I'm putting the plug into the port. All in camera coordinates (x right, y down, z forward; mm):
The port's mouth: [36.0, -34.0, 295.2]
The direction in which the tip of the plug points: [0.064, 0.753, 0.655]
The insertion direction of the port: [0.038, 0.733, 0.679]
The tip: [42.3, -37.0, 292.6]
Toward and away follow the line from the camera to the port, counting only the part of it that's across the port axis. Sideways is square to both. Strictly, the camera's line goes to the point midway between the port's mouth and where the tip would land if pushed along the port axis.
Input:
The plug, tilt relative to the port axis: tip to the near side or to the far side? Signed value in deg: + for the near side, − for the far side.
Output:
1.6
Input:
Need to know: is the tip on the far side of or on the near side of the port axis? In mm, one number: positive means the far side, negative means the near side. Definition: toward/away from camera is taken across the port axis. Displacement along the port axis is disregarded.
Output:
1
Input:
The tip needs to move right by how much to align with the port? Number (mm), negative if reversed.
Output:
-6
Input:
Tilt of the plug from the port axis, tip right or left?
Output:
Right
